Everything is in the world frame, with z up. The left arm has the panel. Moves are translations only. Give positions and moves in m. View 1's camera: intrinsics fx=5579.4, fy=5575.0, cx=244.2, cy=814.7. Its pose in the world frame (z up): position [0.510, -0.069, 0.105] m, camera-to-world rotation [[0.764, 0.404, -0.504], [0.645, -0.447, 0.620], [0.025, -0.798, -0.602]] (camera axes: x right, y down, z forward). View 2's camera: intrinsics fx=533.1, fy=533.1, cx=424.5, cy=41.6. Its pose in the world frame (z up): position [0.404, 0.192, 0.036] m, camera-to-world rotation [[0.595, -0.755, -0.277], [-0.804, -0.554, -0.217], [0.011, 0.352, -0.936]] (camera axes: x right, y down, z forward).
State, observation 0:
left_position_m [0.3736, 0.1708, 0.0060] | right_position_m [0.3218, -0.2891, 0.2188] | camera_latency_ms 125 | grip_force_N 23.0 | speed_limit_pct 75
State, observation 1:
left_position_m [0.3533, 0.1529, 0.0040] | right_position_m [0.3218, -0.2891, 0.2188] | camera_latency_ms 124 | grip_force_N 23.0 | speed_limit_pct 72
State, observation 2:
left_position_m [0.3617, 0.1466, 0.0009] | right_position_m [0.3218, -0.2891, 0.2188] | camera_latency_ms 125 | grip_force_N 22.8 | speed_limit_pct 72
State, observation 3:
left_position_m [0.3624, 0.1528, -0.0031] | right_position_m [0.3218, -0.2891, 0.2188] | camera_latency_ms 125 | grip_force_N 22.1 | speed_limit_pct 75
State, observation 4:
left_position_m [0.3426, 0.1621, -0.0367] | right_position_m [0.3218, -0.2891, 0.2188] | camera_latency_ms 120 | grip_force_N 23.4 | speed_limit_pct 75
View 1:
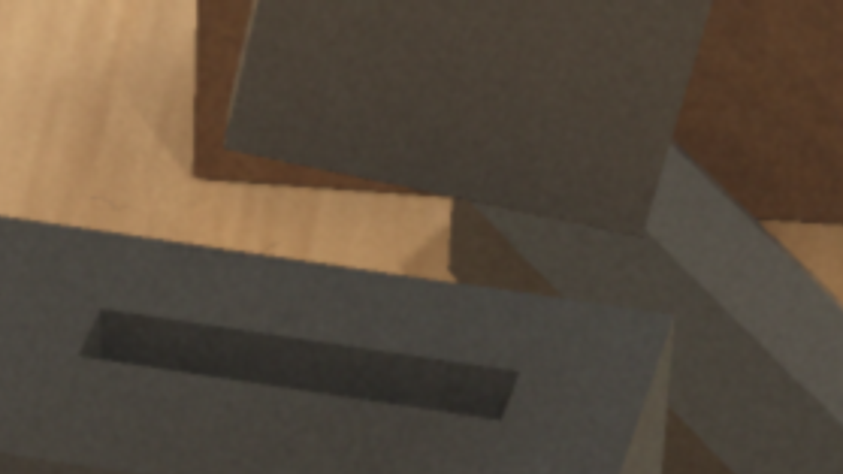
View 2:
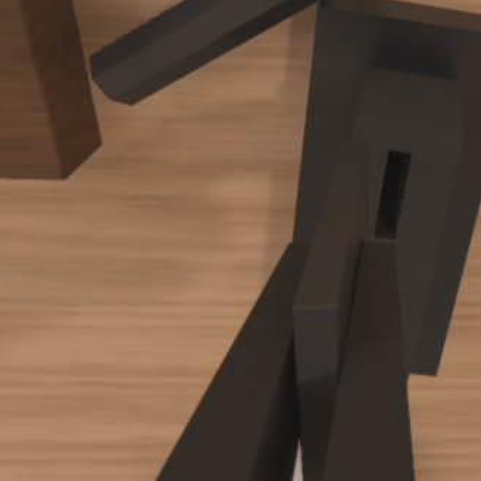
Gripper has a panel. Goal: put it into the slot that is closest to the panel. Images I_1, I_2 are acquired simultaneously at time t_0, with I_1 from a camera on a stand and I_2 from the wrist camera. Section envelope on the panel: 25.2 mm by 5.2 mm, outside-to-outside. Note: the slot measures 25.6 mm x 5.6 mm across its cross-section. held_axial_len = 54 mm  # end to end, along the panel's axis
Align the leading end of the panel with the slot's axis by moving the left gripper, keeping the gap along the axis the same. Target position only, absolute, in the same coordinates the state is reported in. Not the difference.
[0.3409, 0.1520, -0.0367]
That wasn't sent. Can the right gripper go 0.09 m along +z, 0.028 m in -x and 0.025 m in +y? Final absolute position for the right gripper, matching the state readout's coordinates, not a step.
[0.2938, -0.2641, 0.3088]
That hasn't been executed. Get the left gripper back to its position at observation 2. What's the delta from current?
[0.0191, -0.0155, 0.0376]
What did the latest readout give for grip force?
23.4 N
